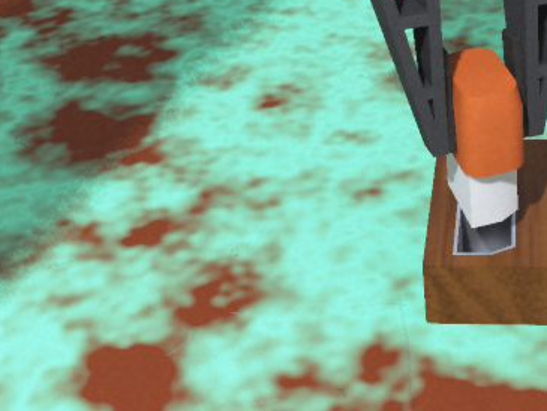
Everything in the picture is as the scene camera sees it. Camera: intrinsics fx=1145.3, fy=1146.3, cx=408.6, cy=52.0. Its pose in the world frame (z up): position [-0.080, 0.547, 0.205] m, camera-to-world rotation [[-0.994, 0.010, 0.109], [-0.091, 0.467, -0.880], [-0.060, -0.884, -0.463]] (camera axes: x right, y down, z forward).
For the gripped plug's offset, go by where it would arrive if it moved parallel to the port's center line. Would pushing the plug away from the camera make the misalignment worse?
Yes
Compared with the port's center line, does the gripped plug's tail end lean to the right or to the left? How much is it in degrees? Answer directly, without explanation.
0.3° left
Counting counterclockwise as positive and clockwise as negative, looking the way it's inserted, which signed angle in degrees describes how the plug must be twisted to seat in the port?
-21.1°
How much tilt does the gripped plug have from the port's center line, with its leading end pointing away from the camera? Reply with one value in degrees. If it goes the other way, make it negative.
2.7
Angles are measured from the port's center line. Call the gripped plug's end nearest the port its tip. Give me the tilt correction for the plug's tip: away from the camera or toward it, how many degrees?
Toward the camera, 2.7°
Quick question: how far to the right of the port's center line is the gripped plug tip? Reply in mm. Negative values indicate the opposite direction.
-0.1
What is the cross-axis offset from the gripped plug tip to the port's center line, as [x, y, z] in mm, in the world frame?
[-0.2, 2.9, 0.0]
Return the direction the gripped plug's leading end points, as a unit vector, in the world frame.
[0.00, -0.05, -1.00]
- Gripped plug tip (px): (484, 200)
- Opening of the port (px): (485, 228)
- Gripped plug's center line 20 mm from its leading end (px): (481, 138)
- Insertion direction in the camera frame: [0.06, 0.88, 0.46]
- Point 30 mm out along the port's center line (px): (481, 133)
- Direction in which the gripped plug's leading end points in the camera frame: [0.07, 0.86, 0.50]
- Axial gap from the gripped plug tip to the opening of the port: 7.2 mm
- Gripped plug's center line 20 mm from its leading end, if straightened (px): (481, 136)
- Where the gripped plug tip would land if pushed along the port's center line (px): (484, 222)
